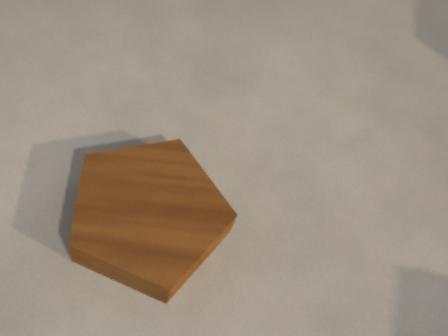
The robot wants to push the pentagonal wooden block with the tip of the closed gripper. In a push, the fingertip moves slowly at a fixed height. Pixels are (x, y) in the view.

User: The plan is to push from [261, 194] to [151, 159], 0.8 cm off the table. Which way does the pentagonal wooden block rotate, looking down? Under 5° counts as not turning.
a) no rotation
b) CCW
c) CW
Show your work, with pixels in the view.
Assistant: In the view, it goes mostly left.
The center of mass is at [146, 214].
The push's line passes above the center of mass.
Pushing left, above the center of mass, turns it counterclockwise.
Answer: b
